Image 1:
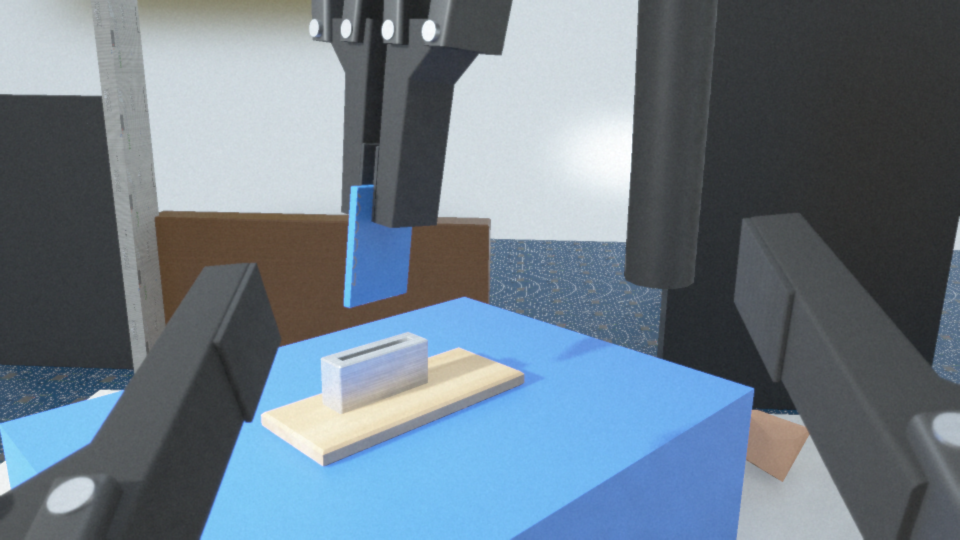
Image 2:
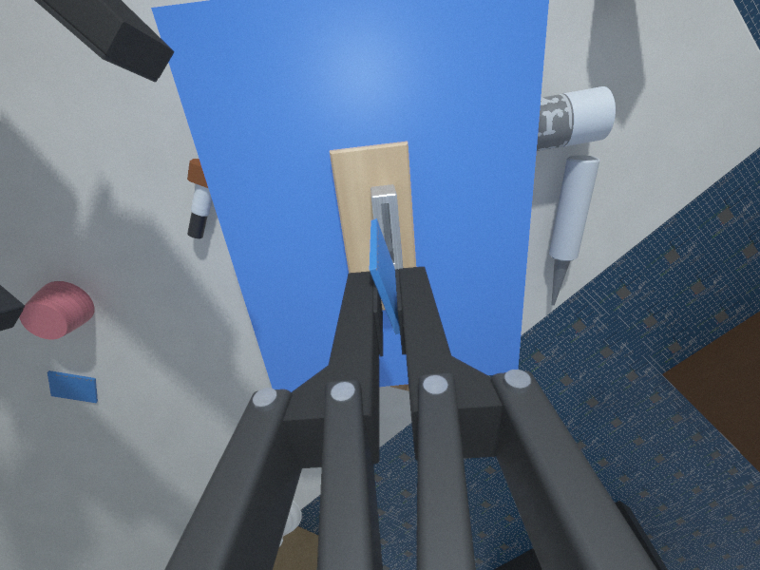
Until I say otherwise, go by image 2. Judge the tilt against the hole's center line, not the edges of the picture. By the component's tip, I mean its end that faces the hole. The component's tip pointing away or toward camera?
toward

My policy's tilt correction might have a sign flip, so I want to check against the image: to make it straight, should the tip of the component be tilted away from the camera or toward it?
The tip should be tilted away from the camera.

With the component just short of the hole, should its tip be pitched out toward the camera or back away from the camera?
Back away from the camera

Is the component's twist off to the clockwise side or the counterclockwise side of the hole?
counterclockwise

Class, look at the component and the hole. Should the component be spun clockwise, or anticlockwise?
clockwise

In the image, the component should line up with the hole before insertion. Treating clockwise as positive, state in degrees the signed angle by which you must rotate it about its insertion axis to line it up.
+12°

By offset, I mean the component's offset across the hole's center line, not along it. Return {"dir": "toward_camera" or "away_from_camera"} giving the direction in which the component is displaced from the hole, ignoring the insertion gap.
{"dir": "toward_camera"}

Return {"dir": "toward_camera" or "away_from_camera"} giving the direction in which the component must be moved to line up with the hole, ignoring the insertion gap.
{"dir": "away_from_camera"}

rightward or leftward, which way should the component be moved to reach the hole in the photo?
rightward

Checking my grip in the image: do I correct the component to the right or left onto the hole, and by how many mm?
Right, 2 mm

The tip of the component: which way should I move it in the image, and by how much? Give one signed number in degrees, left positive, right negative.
3°

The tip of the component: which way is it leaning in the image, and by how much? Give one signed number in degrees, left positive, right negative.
-3°

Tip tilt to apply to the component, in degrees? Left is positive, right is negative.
+3°

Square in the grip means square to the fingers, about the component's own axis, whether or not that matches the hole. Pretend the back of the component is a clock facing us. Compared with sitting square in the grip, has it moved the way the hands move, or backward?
It has moved backward, 12°.
